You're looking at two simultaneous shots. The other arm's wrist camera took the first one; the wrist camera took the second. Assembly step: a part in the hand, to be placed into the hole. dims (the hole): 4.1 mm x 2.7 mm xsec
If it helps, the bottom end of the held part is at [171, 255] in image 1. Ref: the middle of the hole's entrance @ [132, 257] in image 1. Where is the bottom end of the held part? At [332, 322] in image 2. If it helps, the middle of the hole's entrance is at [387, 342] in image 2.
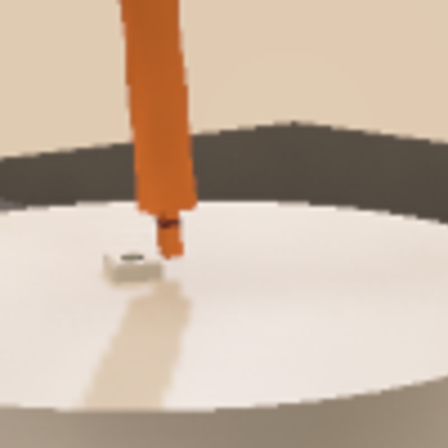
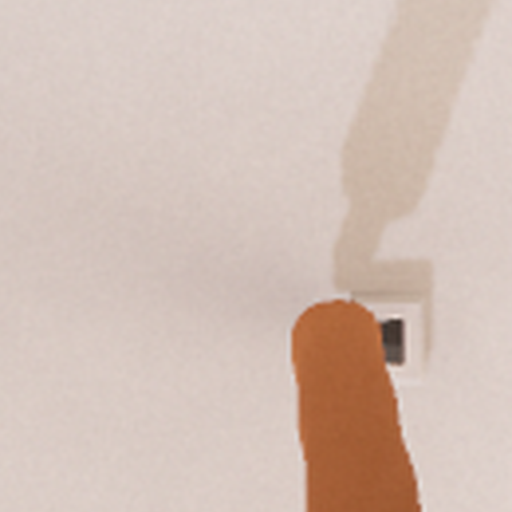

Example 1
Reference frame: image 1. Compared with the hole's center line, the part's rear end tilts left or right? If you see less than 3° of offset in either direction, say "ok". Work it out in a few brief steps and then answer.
Tip at [171, 255]
20 mm back along its center line: [157, 96]
If it were straight, that would be at [170, 96]
The difference has a component of 12.5 px left
At about 8.17 px/mm, that's 12.5 / 8.17 = 1.5 mm
Its rear end leans asin(1.5 / 20) = 4° that way, so its tip points right
Answer: Left
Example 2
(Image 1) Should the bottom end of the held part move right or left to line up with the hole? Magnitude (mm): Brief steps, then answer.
Tip at [171, 255], hole at [132, 257]
Gap along the axis ≈ 0.3 mm
Pushed straight in, it lands at [171, 258]
Its miss has a component of 39.1 px right
Scale that way ≈ 8.04 px/mm
Offset = 39.1 / 8.04 = 4.9 mm
Answer: 4.9 mm left
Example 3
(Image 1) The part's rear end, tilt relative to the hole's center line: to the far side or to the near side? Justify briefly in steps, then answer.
If it were straight, the part would be seen about 77° from end-on
It's seen about 79° from end-on
Its rear end leans 79 - 77 = 2° to the far side, so its tip points to the near side
Answer: Far side
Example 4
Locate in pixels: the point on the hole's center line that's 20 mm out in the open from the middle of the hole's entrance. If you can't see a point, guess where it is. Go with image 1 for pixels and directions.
[130, 98]
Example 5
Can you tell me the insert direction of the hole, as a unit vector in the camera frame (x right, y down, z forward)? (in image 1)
[0.00, 0.99, 0.14]
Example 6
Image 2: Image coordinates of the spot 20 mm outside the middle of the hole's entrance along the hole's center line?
[393, 420]
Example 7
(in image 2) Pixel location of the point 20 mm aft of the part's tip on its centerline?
[347, 415]
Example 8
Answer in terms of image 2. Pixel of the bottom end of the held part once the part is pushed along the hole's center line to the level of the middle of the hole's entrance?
[332, 321]
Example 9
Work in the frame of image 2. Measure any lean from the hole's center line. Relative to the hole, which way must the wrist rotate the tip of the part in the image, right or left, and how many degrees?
Right, 4 degrees
